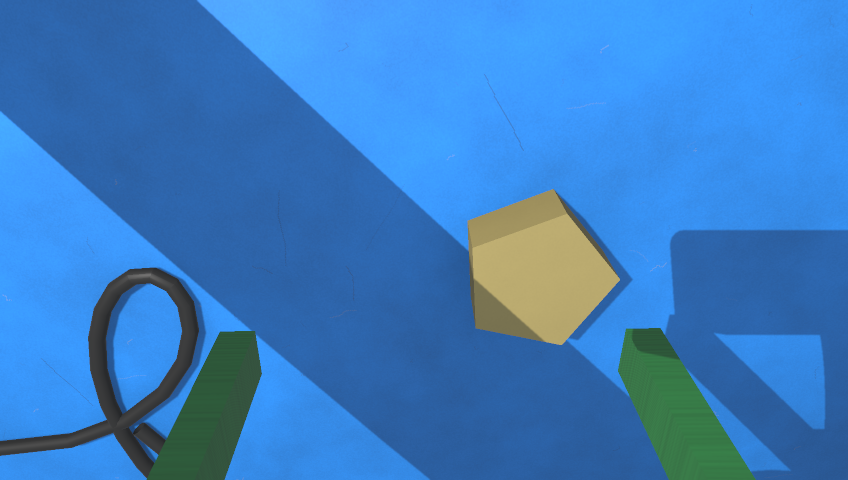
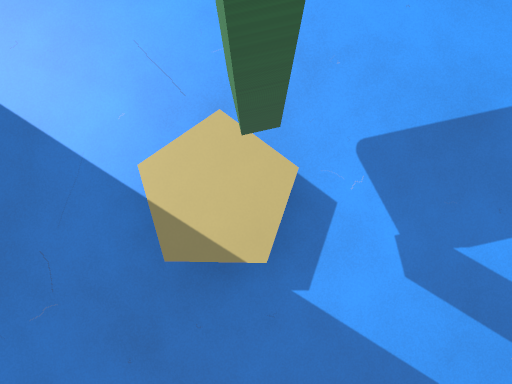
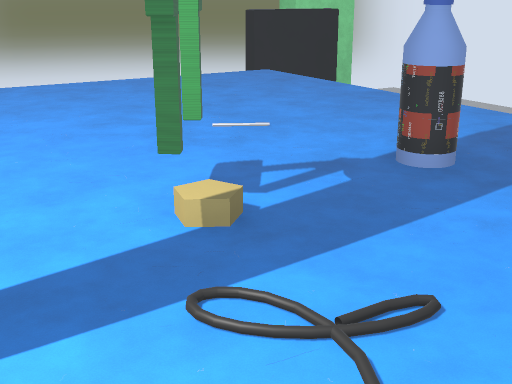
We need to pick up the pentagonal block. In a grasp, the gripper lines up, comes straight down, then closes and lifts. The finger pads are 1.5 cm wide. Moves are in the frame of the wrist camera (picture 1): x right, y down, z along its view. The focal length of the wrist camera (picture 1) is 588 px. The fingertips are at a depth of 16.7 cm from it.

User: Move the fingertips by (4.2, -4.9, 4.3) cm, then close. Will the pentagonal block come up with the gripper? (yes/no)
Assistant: no

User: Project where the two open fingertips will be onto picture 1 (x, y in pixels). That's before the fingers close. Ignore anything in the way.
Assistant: (410, 190) and (697, 189)

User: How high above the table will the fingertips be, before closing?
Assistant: 1.8 cm
